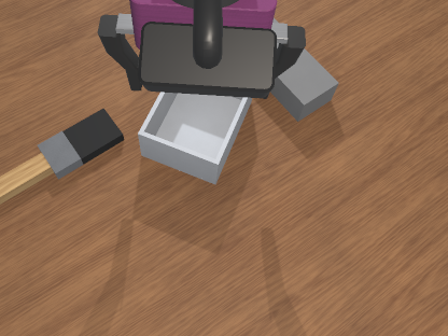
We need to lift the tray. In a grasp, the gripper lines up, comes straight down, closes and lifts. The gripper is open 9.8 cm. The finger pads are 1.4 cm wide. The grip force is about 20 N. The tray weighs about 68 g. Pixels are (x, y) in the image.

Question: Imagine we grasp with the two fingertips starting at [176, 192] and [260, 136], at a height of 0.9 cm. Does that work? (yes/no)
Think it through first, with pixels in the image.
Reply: Way in: clear.
The fingers overlap it by 3.5 cm from their tips.
They meet a corner or a slope.
That's too steep for friction to hold.
Answer: no
